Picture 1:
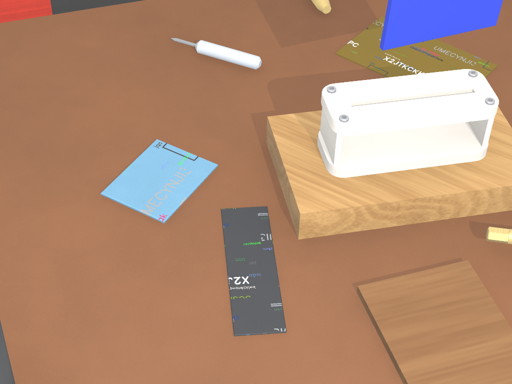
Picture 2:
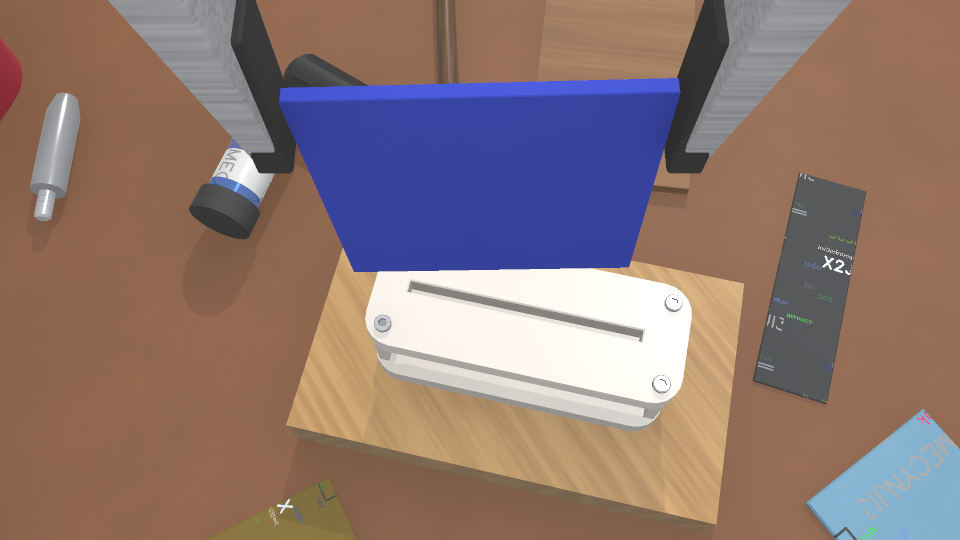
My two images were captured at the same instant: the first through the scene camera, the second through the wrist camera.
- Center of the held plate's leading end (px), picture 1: [439, 36]
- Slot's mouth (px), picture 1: [413, 96]
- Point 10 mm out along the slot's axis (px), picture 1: [416, 81]
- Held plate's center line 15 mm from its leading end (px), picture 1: [445, 9]
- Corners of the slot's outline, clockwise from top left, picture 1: [350, 102], [473, 88], [475, 91], [351, 106]
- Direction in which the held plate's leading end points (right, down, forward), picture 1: [-0.06, 0.73, 0.68]
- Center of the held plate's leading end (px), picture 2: [490, 264]
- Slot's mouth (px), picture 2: [524, 310]
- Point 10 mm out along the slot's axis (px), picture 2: [526, 297]
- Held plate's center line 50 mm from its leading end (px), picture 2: [482, 154]
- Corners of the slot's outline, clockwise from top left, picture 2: [410, 280], [643, 330], [641, 341], [407, 291]
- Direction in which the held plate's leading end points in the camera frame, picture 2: [0.04, 0.40, 0.92]
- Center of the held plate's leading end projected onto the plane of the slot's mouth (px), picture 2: [489, 313]
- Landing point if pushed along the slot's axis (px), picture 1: [428, 91]
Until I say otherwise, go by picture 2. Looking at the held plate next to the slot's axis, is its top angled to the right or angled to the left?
Left
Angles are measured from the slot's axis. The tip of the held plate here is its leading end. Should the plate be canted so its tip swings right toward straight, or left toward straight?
Left
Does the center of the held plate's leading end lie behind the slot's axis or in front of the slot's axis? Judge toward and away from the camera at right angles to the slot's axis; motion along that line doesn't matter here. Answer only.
In front
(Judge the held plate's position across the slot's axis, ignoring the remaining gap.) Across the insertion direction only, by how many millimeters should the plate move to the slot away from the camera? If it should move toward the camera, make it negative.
+1.6 mm
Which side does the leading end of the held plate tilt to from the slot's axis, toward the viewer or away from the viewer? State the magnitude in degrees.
0 deg
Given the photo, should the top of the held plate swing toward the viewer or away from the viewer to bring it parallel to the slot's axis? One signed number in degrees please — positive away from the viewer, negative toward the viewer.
0
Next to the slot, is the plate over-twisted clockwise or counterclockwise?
counterclockwise
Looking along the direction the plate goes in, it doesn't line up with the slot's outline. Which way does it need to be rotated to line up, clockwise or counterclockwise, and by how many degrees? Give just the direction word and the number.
clockwise 13
